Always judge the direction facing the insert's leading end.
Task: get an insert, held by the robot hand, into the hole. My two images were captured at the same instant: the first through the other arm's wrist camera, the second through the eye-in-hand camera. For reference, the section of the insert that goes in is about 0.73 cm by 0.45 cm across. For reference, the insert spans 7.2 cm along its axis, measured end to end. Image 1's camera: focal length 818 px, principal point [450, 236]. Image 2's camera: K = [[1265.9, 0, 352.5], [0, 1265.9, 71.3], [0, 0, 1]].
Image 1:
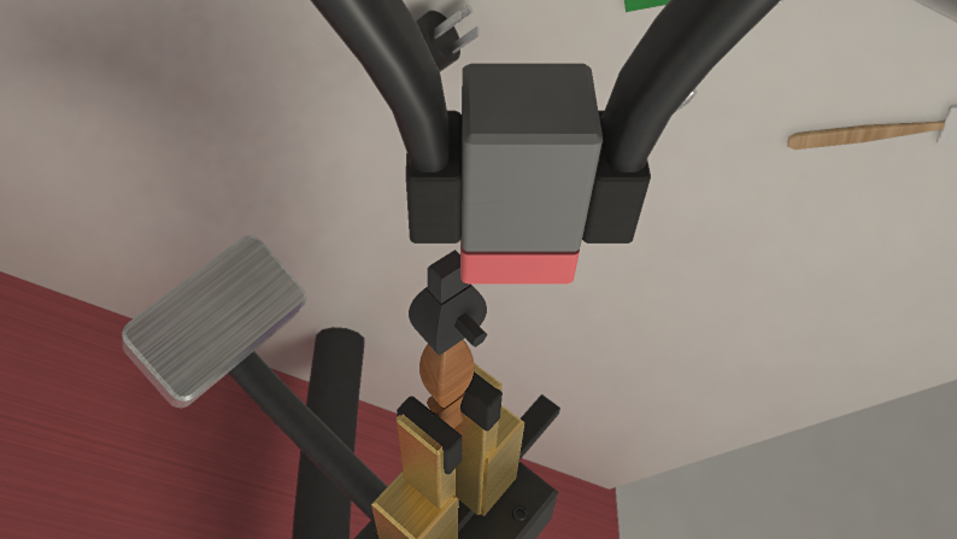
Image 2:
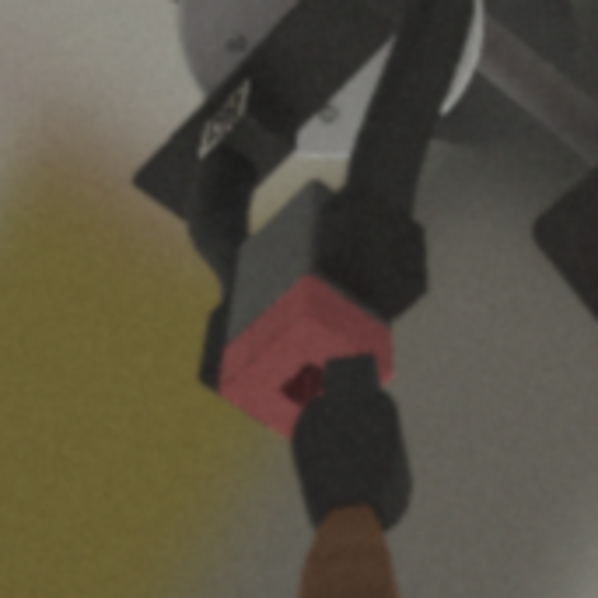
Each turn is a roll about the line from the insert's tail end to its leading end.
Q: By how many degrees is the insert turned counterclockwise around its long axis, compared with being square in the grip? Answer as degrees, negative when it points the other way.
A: -11

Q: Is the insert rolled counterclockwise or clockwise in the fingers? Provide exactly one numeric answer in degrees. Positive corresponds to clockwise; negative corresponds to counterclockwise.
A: 11
